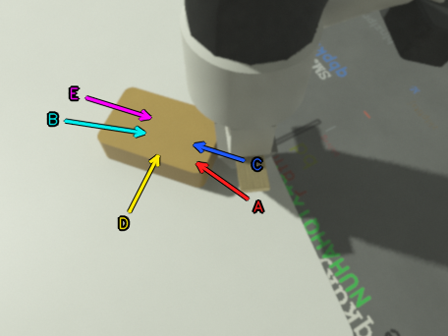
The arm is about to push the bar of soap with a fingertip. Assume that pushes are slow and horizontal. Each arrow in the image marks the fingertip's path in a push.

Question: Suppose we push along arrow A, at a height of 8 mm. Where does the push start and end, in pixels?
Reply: From [247, 198] to [198, 163]

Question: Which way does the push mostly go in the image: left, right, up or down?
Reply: left

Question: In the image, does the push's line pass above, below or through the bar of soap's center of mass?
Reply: Through it

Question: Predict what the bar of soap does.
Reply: It slides along with almost no turn.
